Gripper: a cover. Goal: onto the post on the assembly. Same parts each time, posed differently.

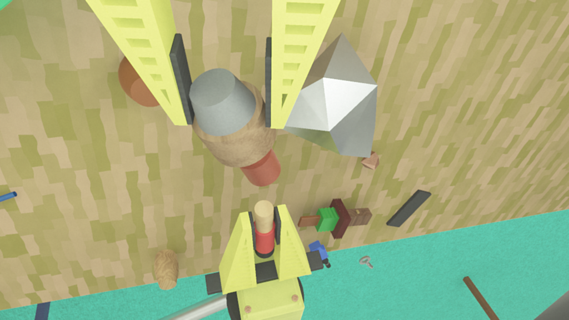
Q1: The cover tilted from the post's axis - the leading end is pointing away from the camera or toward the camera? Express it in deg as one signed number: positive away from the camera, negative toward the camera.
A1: 4
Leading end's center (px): (263, 170)
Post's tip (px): (263, 208)
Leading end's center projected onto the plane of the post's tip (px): (264, 203)

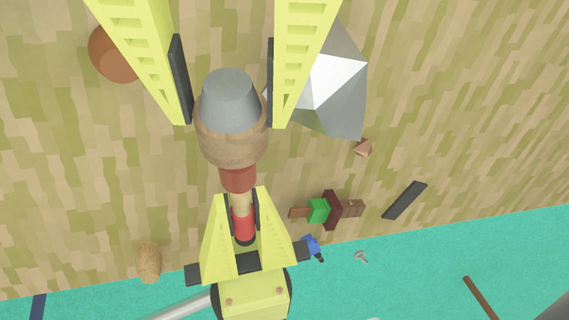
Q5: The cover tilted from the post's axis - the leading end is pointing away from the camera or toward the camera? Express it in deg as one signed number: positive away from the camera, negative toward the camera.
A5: 0
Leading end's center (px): (238, 178)
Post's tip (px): (239, 189)
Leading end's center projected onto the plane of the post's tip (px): (239, 189)

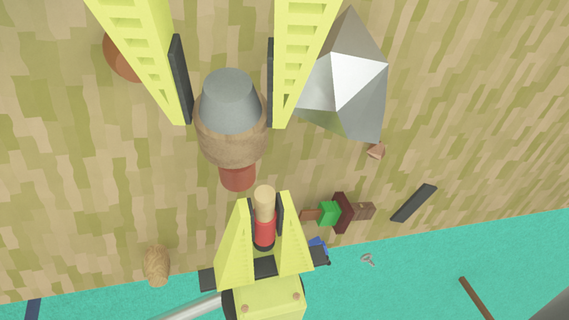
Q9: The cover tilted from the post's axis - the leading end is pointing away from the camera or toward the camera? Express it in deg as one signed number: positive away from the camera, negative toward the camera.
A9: 1
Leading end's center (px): (238, 176)
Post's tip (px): (264, 193)
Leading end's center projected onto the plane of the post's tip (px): (238, 181)

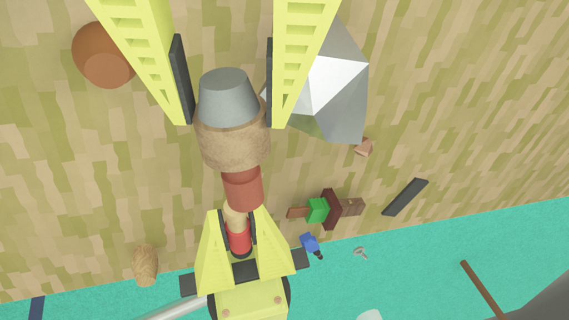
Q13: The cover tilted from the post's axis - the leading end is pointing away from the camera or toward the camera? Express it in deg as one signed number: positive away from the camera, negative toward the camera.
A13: -17
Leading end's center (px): (245, 198)
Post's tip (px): (234, 205)
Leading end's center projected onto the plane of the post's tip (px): (246, 205)

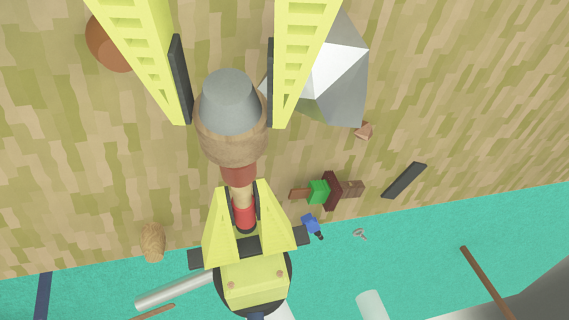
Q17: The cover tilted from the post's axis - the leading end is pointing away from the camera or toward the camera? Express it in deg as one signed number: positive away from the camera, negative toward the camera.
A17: 0
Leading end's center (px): (239, 172)
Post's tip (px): (240, 183)
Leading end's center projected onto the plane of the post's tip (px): (240, 182)

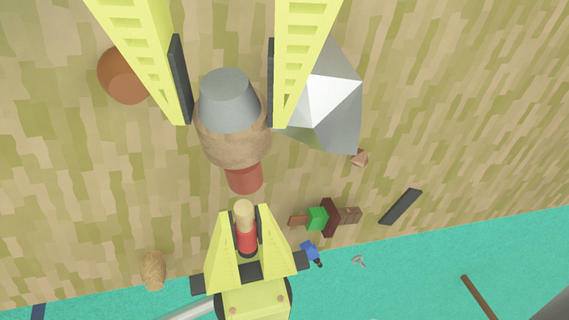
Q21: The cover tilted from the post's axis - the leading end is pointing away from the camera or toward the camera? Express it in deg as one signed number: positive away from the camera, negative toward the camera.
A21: -1
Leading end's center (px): (245, 179)
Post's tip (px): (243, 207)
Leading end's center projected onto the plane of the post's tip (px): (248, 206)

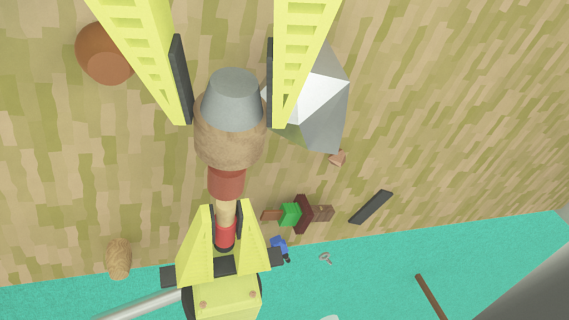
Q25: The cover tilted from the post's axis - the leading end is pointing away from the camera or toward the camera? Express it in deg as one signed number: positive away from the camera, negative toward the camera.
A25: -7
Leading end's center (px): (225, 186)
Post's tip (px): (226, 201)
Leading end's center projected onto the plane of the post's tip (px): (224, 206)

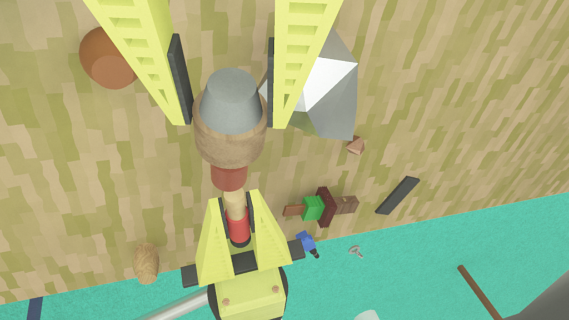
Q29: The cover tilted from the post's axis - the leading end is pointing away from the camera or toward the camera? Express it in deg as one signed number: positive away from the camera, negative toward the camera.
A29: 2
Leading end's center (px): (229, 176)
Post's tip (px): (233, 193)
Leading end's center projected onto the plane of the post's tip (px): (231, 191)
